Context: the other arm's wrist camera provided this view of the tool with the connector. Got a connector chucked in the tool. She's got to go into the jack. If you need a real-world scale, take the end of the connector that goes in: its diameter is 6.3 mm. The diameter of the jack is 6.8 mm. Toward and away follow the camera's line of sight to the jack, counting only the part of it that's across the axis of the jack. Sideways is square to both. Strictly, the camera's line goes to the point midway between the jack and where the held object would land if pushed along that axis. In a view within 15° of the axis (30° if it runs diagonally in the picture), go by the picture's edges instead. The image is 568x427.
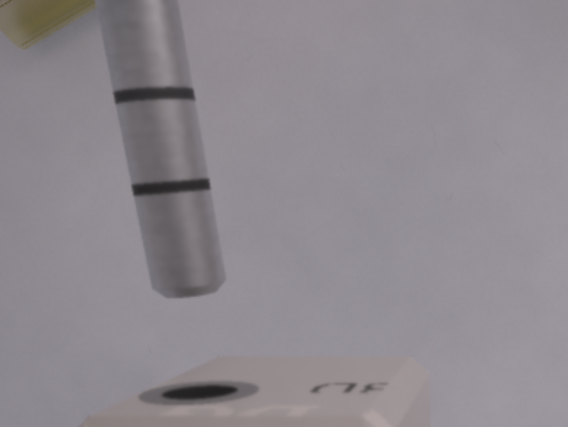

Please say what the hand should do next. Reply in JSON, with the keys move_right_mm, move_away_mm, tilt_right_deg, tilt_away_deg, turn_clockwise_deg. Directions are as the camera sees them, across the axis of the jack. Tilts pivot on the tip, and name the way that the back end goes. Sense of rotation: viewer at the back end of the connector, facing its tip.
{"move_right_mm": 0.1, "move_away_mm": 1.3, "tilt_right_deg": 6, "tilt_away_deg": 2, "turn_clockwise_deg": 0}
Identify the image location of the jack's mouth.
(200, 392)
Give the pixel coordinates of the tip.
(191, 293)
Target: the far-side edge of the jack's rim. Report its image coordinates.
(199, 385)
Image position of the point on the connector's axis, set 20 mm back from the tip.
(148, 59)
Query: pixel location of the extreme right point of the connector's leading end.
(217, 290)
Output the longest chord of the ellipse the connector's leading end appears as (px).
52 px
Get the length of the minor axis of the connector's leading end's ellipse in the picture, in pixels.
6 px
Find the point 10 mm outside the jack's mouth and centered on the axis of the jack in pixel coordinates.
(191, 286)
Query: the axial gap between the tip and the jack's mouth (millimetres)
9.4 mm
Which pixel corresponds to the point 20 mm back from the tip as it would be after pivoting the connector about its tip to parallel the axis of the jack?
(173, 61)
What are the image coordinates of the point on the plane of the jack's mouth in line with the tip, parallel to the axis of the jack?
(199, 395)
